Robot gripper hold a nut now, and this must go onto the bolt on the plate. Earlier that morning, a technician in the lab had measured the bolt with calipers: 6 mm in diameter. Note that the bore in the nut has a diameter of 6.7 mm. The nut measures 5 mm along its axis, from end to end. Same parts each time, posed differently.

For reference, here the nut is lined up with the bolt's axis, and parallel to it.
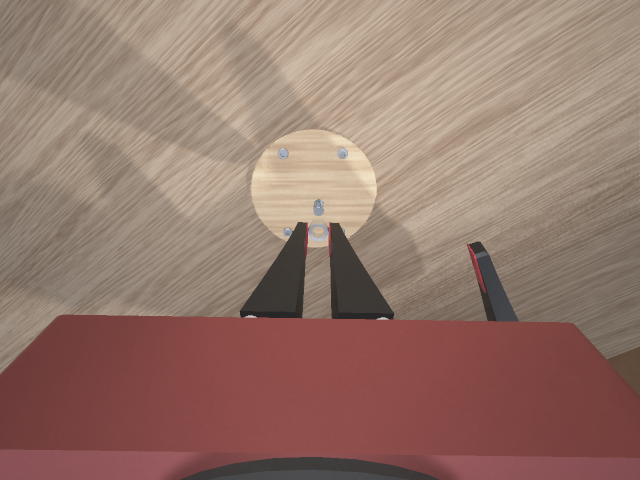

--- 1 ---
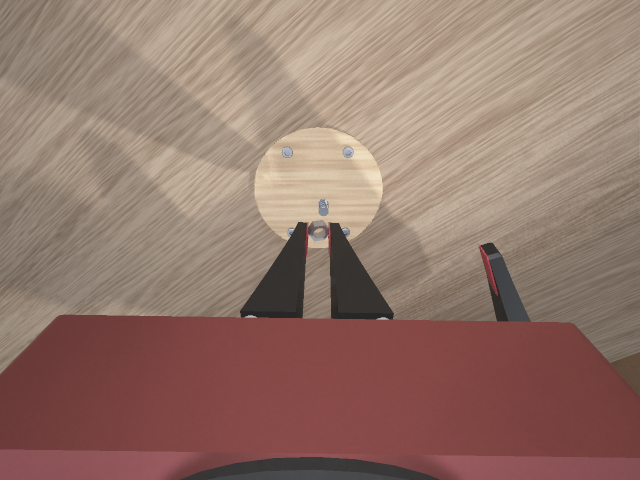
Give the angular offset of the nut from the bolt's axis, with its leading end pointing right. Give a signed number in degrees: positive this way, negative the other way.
-13
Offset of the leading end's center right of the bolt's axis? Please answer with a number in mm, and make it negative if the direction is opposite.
-3
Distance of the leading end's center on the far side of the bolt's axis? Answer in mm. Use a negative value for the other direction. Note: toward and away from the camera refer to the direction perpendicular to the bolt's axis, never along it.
1
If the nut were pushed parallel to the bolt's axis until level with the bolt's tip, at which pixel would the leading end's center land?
[317, 214]

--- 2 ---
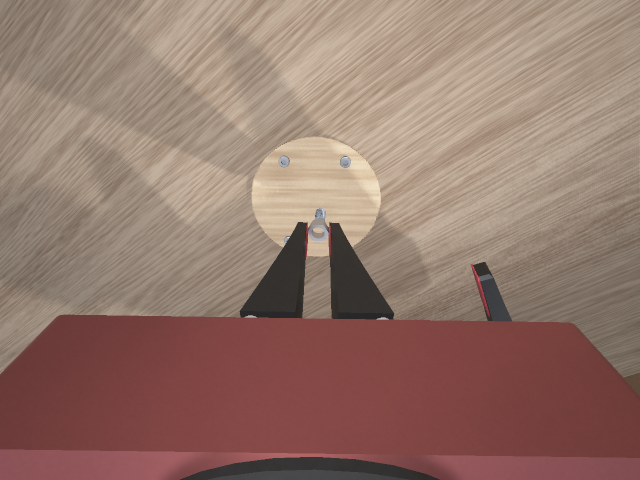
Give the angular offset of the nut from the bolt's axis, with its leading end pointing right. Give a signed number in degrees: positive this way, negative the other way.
1
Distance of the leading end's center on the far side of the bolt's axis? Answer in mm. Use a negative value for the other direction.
-2
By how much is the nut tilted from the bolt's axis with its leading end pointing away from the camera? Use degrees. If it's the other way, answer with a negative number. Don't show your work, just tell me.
-3
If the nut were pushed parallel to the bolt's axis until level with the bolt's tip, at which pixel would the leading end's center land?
[319, 217]

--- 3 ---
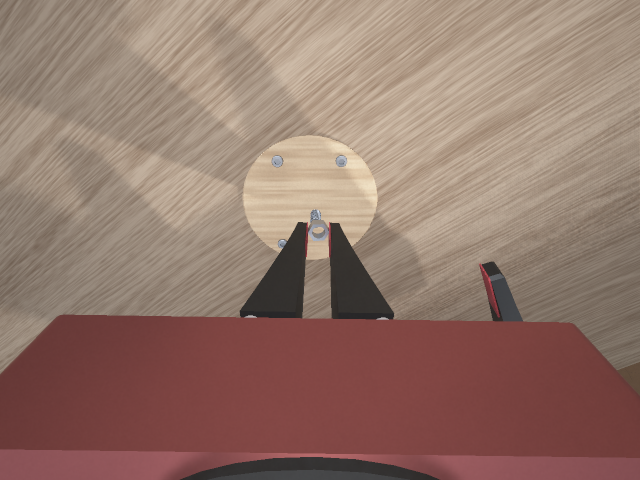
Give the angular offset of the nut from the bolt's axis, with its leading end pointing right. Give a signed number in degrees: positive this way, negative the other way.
-4
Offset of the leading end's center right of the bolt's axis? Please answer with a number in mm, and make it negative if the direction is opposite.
1
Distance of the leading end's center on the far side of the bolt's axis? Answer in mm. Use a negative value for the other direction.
0
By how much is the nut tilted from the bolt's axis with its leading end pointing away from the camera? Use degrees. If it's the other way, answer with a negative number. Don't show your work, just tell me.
0
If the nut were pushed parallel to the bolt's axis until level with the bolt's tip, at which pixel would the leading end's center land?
[317, 223]

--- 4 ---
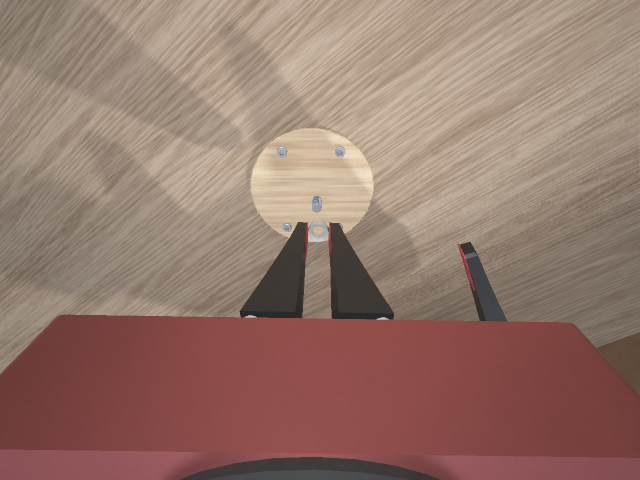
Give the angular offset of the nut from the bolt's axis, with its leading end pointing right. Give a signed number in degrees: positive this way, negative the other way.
0
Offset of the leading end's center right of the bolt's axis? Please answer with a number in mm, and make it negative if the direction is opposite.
1
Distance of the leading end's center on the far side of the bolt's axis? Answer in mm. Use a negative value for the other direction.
-2
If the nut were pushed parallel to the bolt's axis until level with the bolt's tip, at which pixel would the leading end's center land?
[318, 206]

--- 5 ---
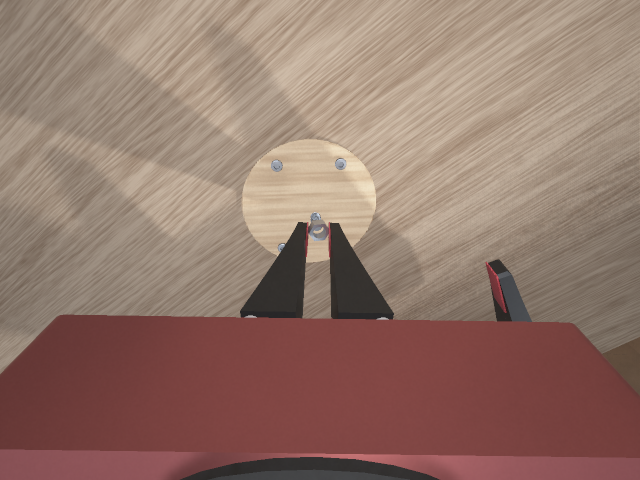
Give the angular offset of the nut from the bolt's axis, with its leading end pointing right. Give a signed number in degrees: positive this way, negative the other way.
-8
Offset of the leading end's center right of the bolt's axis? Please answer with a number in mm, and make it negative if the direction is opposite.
0
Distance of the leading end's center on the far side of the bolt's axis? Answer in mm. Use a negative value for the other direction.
-2
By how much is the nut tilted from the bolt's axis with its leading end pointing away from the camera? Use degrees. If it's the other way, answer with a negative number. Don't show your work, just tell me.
-2
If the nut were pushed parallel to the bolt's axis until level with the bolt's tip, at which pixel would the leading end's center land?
[316, 223]

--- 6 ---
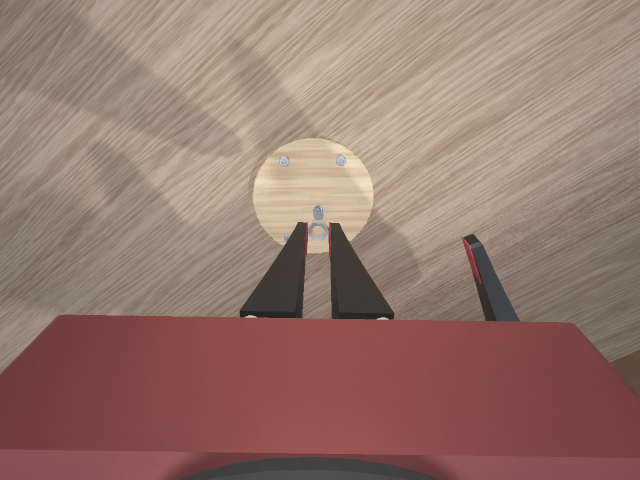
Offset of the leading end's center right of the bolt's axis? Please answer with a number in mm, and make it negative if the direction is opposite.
0
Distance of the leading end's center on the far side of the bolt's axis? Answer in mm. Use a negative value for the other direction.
-3
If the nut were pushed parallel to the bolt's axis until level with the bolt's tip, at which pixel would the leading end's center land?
[318, 210]

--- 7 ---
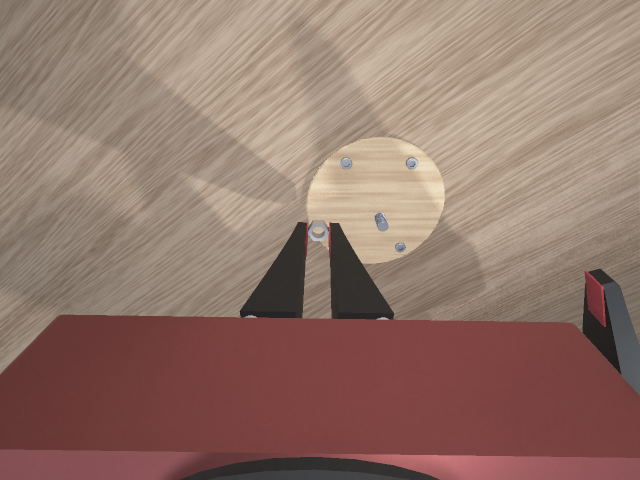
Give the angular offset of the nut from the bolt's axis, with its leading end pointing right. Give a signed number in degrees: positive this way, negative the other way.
0
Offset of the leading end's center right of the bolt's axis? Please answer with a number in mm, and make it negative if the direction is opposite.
-33
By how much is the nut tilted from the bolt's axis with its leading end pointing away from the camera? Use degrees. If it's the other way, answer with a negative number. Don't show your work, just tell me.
0
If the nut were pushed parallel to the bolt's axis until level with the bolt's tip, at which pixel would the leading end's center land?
[318, 227]
